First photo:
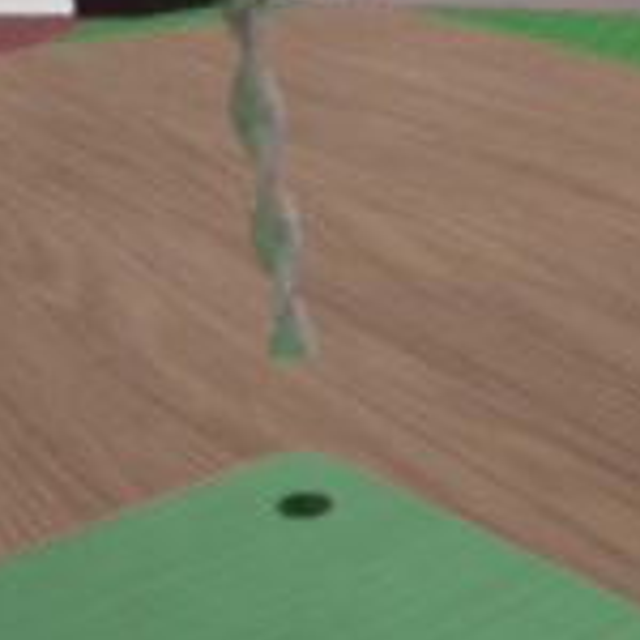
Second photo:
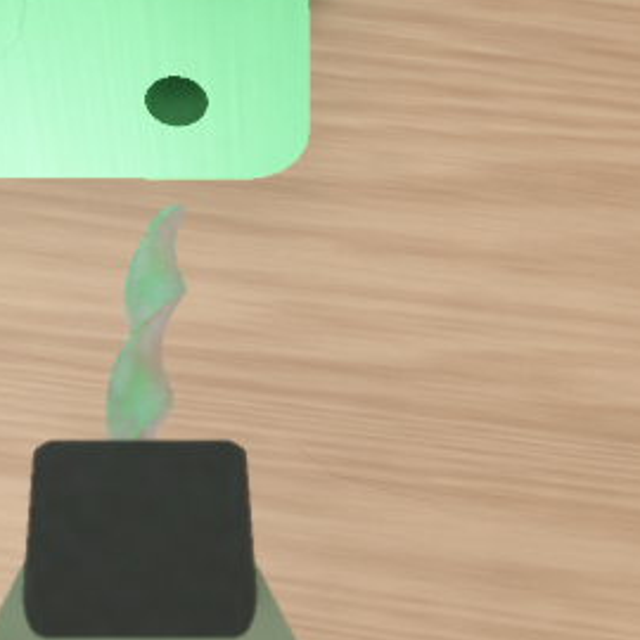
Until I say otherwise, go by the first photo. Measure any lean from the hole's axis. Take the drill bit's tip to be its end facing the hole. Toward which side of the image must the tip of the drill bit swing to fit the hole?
Left
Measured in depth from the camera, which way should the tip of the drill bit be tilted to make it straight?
Toward the camera
